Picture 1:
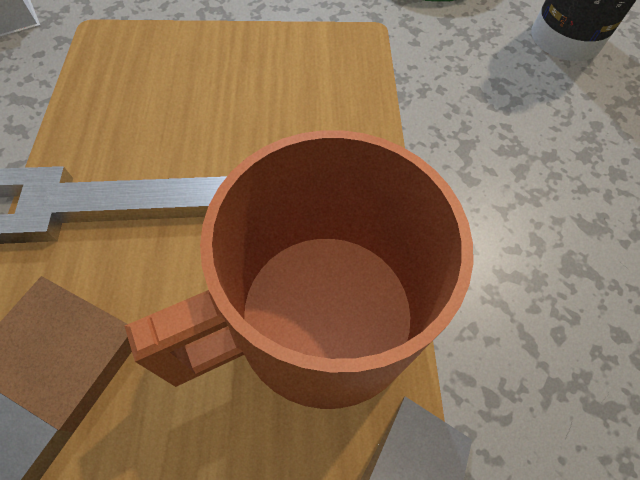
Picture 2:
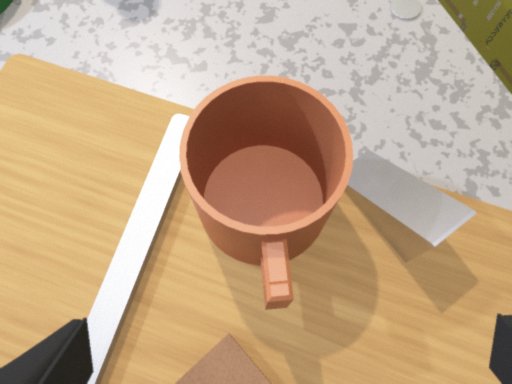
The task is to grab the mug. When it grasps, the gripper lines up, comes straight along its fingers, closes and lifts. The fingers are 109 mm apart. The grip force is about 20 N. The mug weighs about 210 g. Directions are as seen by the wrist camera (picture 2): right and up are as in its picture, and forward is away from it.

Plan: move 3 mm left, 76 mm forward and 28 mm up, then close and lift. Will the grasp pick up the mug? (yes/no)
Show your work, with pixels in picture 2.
Open fingertips: (149, 222) and (392, 220)
Their height above the table: 78 mm
Way in: clear.
The fingers overlap it by 3 mm from their tips.
They meet a corner or a slope.
That's too steep for friction to hold.
Answer: no

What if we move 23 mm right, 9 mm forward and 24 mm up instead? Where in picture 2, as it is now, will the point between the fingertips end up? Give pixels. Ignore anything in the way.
(367, 249)

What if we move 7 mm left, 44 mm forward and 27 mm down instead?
(262, 374)

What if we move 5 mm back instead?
(293, 349)

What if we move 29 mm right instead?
(399, 342)

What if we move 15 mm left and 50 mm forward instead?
(242, 297)

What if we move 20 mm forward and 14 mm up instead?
(286, 277)
